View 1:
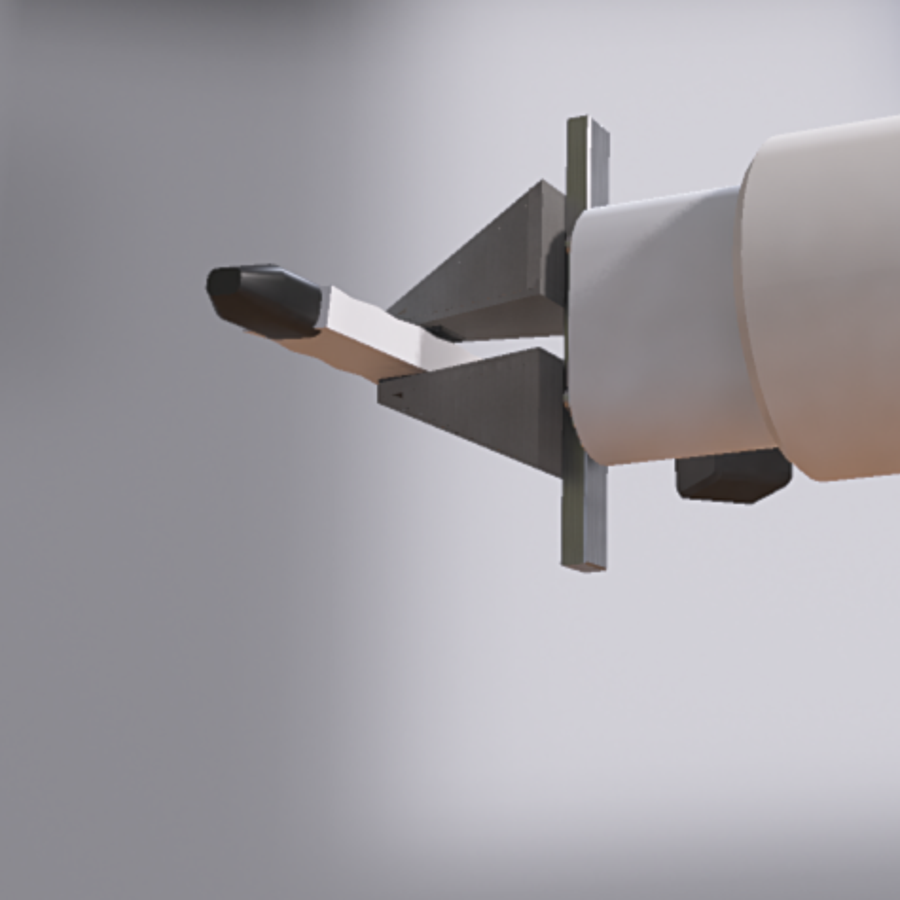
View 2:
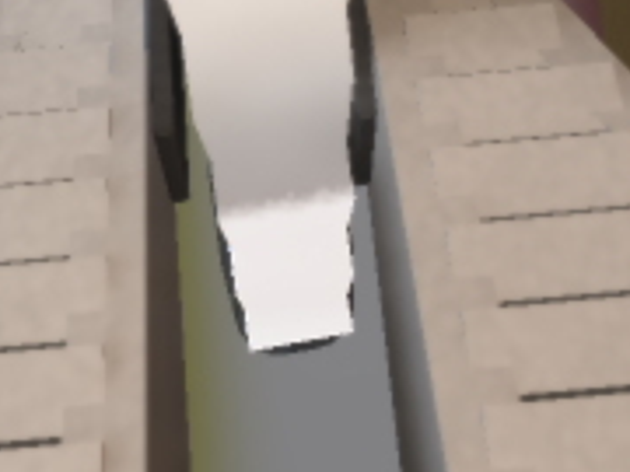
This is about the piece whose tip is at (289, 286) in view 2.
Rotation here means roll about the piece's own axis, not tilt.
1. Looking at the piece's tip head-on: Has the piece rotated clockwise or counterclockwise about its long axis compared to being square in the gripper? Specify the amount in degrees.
clockwise, 5°

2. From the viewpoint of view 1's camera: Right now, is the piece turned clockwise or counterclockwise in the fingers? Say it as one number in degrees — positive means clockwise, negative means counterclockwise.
5

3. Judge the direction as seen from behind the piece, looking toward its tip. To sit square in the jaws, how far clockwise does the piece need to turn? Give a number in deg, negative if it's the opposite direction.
5
